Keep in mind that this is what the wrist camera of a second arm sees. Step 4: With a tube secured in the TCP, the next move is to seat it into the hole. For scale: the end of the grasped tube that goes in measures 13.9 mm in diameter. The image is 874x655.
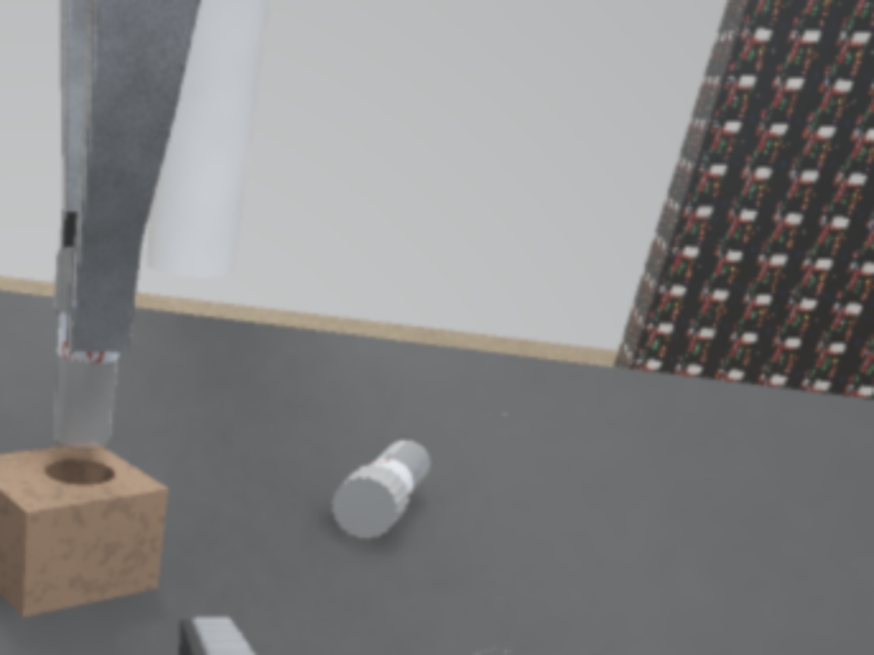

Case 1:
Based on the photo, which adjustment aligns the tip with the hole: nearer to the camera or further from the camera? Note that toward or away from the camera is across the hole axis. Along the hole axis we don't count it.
nearer
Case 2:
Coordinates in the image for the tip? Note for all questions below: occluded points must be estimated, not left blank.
(80, 440)
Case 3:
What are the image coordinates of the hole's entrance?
(79, 472)
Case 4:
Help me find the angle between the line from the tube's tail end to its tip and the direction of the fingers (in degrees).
4
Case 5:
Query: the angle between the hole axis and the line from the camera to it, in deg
69
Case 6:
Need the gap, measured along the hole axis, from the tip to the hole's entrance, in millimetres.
4.7
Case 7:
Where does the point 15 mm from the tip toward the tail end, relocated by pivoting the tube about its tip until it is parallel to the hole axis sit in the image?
(84, 379)
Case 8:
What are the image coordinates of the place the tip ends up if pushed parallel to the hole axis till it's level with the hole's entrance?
(79, 459)
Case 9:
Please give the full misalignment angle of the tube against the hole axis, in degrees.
2
